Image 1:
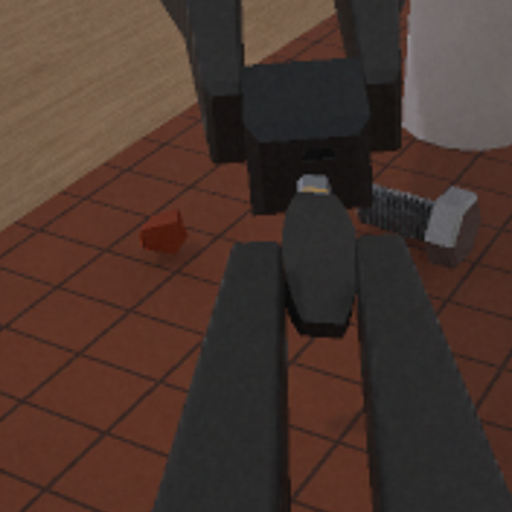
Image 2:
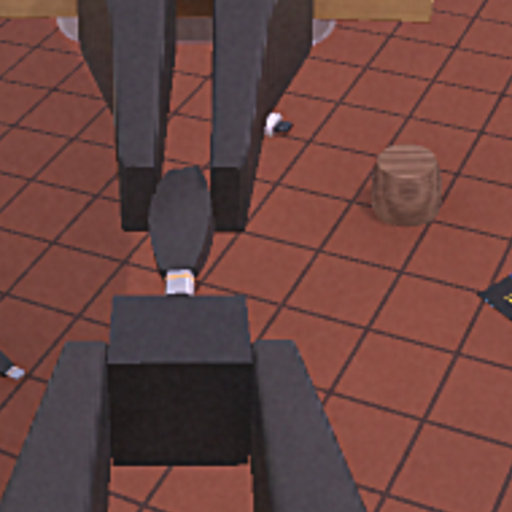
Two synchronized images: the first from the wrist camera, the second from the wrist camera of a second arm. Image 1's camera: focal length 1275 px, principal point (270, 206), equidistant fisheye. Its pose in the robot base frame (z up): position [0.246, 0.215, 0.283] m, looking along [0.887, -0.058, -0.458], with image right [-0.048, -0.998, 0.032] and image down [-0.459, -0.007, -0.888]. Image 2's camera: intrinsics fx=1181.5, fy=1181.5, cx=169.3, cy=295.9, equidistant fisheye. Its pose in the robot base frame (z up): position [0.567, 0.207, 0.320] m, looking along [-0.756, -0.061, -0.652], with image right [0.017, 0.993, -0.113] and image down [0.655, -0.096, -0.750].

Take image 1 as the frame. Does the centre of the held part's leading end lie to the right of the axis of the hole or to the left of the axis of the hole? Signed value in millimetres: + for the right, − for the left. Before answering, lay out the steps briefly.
Tip at (314, 179), hole at (319, 154)
Gap along the axis ≈ 6.5 mm
Pushed straight in, it lands at (311, 155)
Its miss has a component of 7.8 px to the left
Scale that way ≈ 6.25 px/mm
Offset = 7.8 / 6.25 = 1.2 mm
=> -1.2
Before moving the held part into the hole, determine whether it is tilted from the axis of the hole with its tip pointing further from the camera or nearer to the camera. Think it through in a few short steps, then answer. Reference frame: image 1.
If it were straight, the held part would be seen about 36° from end-on
It's seen about 31° from end-on
Its rear end leans 36 - 31 = 5° nearer to the camera, so its tip points further from the camera
=> Further
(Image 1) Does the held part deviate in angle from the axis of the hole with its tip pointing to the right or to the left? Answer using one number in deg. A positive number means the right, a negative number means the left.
+2
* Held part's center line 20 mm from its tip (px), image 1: (318, 250)
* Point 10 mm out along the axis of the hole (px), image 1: (324, 192)
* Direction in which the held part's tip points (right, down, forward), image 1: [0.00, -0.53, 0.85]
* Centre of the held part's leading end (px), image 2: (177, 296)
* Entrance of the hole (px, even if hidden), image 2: (169, 317)
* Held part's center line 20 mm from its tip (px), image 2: (181, 227)
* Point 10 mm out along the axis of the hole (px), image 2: (169, 285)
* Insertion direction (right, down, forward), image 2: [0.00, 0.52, -0.86]
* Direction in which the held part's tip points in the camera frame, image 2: [-0.04, 0.60, -0.80]
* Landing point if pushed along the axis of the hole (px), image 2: (177, 317)
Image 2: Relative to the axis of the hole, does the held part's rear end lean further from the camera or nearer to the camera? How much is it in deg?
5° nearer
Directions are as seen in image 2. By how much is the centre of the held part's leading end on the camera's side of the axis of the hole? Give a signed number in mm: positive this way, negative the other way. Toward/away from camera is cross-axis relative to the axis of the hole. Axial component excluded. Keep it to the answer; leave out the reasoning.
0.0
